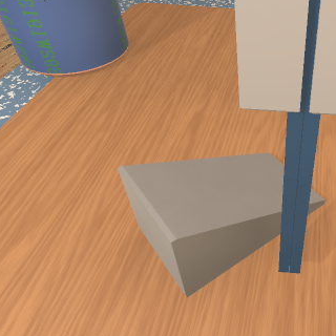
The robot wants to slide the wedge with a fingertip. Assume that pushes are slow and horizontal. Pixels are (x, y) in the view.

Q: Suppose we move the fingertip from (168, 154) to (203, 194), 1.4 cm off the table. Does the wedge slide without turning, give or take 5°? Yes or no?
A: Yes
